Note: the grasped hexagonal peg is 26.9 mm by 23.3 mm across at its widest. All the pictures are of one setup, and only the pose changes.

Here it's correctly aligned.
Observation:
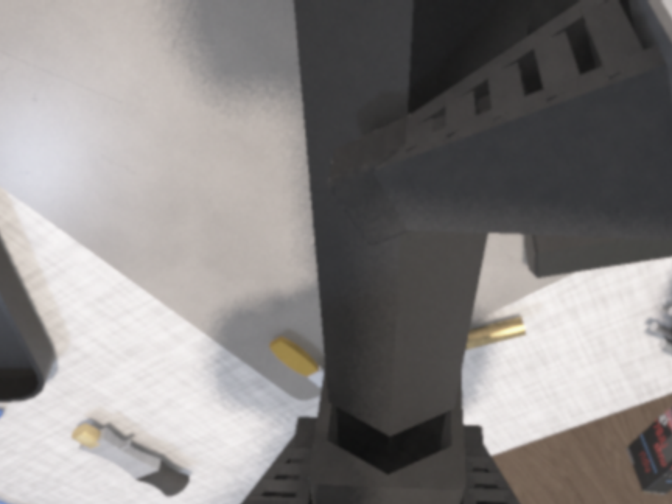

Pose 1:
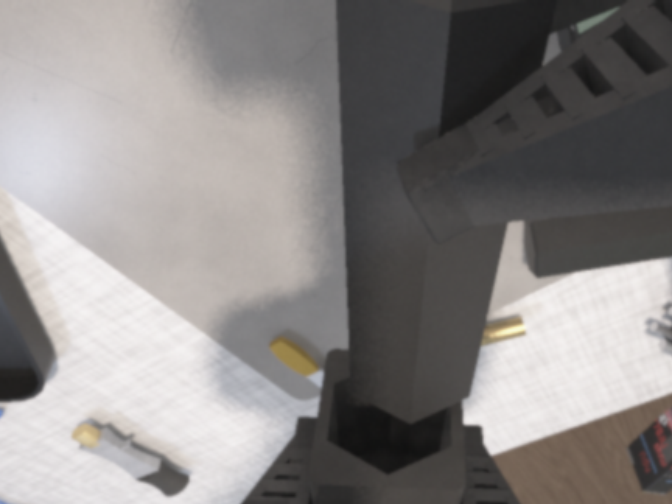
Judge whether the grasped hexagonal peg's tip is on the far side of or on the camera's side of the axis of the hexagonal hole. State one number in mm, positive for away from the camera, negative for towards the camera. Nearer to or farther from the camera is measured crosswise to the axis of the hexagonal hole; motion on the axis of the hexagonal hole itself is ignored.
5.4

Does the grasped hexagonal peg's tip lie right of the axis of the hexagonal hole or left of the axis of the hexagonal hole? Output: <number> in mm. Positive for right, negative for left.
3.3

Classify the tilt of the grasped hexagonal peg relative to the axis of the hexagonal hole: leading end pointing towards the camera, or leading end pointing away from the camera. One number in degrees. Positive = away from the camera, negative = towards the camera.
0
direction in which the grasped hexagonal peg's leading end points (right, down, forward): [-0.07, 0.63, 0.78]

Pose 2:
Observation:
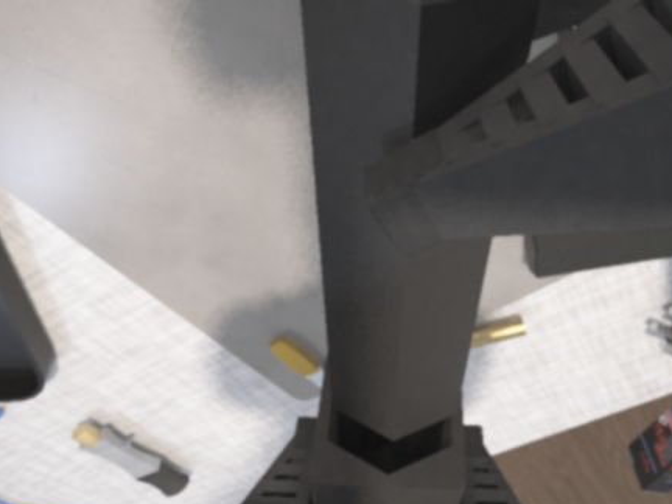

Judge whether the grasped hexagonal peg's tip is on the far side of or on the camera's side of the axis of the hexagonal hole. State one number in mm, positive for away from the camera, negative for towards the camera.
-0.2

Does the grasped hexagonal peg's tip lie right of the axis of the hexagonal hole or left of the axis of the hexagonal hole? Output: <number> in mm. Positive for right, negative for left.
0.7

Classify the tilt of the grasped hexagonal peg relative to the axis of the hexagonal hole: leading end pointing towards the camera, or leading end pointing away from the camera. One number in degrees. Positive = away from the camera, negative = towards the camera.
0
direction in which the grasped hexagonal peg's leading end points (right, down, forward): [-0.07, 0.63, 0.78]

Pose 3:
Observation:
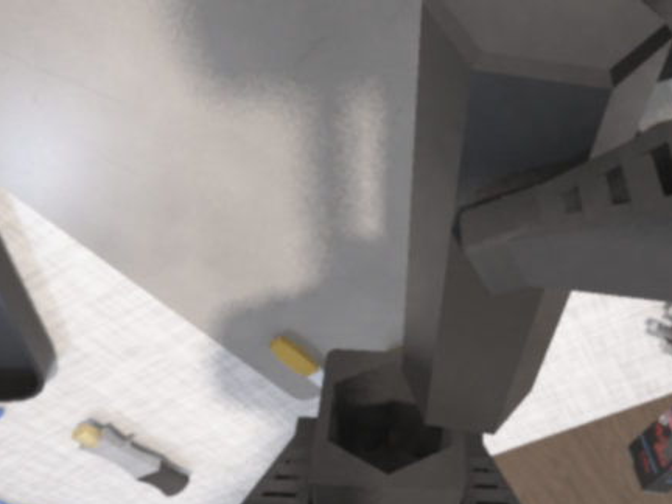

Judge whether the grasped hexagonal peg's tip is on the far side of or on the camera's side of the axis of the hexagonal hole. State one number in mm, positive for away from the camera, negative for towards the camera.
5.9

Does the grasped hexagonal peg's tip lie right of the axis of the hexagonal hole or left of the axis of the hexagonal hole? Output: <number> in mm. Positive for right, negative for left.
14.5

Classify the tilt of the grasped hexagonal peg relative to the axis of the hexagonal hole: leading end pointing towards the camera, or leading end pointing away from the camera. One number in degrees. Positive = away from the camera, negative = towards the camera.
5
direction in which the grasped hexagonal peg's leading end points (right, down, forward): [-0.06, 0.55, 0.83]

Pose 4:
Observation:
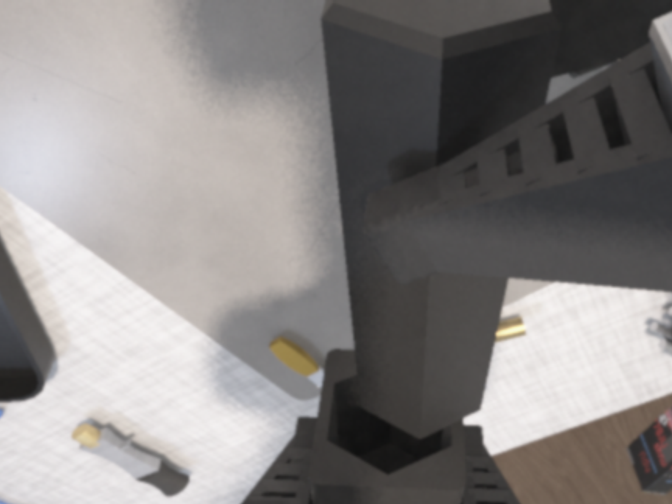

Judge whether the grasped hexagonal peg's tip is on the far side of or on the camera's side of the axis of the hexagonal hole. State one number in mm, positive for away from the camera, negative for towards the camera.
2.9

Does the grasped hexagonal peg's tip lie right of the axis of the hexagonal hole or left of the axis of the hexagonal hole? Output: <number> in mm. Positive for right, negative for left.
5.6

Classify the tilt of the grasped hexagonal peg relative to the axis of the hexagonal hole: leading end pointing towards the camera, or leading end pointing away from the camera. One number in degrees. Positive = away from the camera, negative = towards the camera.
4
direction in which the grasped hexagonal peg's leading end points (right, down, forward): [-0.03, 0.57, 0.82]
